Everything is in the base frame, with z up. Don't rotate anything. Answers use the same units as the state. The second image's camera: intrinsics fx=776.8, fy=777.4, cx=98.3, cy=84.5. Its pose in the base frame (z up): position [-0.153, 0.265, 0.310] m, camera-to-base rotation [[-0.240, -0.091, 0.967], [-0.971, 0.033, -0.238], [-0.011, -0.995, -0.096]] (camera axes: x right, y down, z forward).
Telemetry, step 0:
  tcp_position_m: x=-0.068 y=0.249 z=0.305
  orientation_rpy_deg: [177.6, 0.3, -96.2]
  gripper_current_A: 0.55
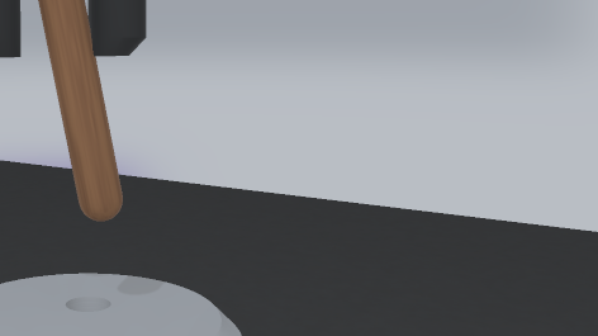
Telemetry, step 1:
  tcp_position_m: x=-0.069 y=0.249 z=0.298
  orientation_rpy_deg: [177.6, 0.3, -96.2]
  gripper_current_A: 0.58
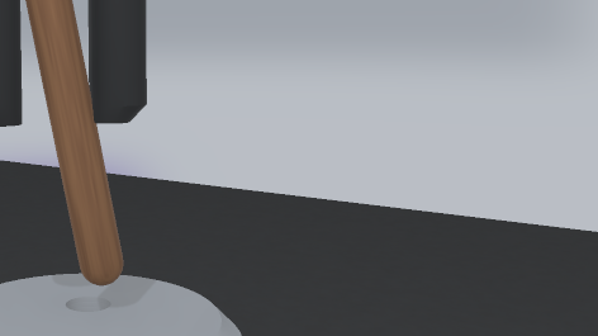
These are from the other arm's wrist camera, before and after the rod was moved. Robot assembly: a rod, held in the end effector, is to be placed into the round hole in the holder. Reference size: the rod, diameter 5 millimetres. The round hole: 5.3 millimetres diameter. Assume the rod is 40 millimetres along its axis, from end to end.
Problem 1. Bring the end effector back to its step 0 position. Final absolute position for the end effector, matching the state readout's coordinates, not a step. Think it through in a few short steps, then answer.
Now at x=-0.069 y=0.249 z=0.298
Move by x=0.001 y=0.000 z=0.007
x: -0.069 + 0.001 = -0.068
y: 0.249 + 0.000 = 0.249
z: 0.298 + 0.007 = 0.305
So: x=-0.068 y=0.249 z=0.305
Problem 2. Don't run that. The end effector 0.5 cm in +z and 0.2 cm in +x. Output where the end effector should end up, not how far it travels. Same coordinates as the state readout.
x=-0.067 y=0.249 z=0.303
